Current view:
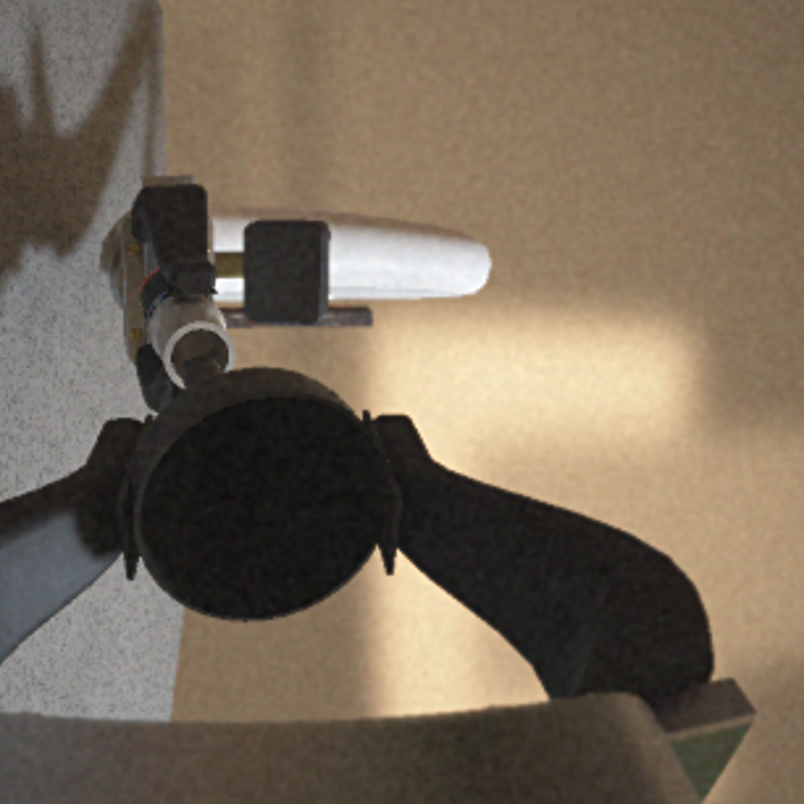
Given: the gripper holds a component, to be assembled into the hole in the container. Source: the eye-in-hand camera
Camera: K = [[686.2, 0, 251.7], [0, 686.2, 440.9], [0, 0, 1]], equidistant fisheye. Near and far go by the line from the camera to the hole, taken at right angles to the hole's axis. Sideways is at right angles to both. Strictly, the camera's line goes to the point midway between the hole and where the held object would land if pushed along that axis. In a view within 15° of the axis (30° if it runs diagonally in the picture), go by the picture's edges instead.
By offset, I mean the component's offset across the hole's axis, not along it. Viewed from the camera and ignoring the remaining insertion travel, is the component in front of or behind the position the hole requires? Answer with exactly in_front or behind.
in_front
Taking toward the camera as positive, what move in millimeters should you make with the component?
-5 mm
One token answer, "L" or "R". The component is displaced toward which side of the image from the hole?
L
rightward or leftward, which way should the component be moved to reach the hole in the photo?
rightward
